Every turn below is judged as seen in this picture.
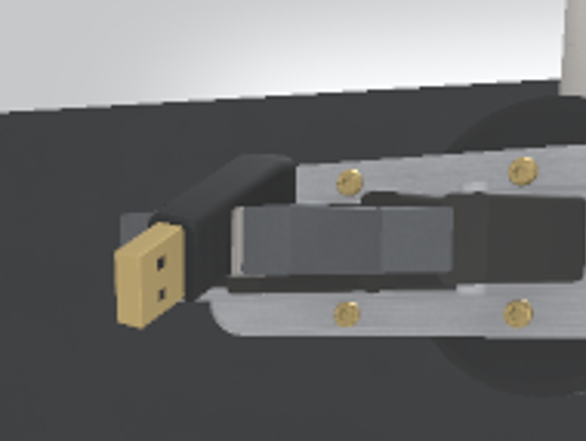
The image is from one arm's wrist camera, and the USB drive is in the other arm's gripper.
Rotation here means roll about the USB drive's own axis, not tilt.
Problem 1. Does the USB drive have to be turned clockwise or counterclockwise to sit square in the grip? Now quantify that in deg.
14° counterclockwise
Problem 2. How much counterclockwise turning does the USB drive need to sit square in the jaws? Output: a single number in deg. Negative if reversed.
14
